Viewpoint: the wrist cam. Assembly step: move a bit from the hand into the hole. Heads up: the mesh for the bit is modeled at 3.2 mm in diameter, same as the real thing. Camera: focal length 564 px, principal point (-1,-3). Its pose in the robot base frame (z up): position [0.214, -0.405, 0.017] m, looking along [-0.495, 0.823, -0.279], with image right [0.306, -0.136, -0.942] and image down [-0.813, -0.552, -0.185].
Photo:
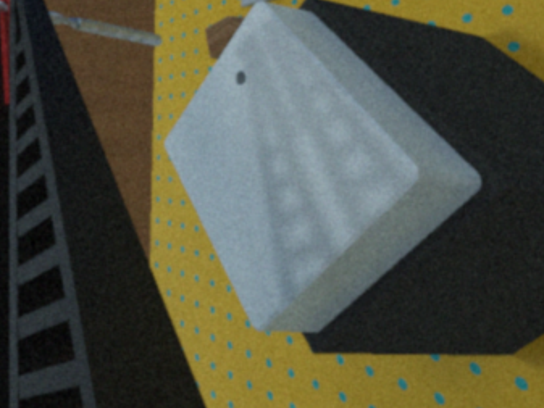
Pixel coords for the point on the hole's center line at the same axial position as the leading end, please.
(164,64)
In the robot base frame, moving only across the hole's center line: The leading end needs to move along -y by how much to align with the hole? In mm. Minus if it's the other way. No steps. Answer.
7
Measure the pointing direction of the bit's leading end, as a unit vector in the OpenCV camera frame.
[0.90, 0.20, 0.39]
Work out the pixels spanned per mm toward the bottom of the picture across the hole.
3.6
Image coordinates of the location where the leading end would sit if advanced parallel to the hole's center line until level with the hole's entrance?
(232,54)
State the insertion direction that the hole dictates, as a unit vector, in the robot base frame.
[0.00, 0.00, -1.00]
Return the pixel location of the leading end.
(158,40)
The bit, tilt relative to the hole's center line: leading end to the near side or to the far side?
Far side
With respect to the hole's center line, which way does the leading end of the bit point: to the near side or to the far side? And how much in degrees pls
Far side, 7°
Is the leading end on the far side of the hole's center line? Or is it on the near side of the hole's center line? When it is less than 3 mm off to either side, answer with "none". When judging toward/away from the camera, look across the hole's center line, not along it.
Far side
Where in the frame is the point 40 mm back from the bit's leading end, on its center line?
(28,13)
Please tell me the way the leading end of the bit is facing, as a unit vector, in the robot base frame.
[-0.08, 0.09, -0.99]
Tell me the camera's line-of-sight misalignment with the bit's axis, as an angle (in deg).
51°
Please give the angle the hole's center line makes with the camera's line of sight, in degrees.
50°
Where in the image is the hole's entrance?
(240,78)
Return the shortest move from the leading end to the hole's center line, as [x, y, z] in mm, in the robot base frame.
[-2.4, -7.2, 0.0]
